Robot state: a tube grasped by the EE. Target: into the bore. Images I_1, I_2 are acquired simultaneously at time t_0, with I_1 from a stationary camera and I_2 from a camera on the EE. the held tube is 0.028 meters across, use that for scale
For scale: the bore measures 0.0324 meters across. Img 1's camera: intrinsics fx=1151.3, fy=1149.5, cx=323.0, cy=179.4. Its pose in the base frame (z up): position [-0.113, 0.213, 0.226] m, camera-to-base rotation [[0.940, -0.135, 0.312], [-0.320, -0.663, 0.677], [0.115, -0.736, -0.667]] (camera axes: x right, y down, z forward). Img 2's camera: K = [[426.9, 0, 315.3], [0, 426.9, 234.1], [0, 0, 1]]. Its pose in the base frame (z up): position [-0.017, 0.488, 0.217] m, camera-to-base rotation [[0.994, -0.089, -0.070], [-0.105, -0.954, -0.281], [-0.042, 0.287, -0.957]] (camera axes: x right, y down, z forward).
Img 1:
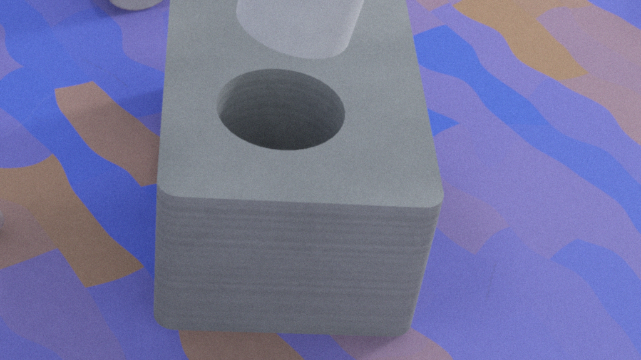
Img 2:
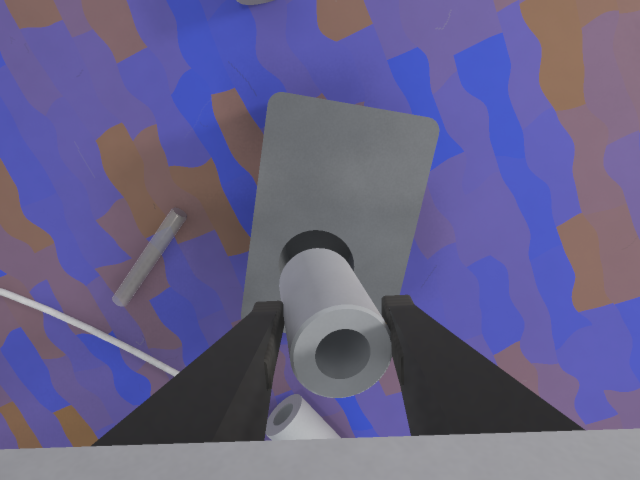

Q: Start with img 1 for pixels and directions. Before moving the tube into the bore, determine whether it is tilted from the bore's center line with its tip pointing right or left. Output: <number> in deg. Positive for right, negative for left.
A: -10

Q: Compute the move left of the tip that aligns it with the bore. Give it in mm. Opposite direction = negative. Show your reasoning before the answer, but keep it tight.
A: Tip at [293, 23], bore at [280, 107]
Gap along the axis ≈ 23.9 mm
Pushed straight in, it lands at [283, 102]
Its miss has a component of 2.2 px right
Scale that way ≈ 3.99 px/mm
Offset = 2.2 / 3.99 = 0.6 mm
Answer: 0.6

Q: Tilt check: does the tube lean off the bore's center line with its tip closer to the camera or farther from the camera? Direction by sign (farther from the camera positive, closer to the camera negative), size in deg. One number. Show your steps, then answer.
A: If it were straight, the tube would be seen about 56° from end-on
It's seen about 60° from end-on
Its tail end leans 60 - 56 = 4° farther from the camera, so its tip points closer to the camera
Answer: -4
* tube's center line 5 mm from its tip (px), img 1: [298, 6]
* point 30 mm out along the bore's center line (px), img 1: [292, 7]
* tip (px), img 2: [316, 283]
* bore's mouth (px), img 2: [316, 266]
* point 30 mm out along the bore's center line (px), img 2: [312, 296]
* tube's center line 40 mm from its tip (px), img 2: [336, 337]
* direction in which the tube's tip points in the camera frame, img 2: [-0.14, -0.27, 0.95]
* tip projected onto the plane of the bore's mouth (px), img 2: [319, 261]

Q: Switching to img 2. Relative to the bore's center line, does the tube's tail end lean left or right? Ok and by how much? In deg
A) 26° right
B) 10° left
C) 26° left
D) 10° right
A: D

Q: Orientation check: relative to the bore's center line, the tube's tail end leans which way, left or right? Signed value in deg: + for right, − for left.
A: 10
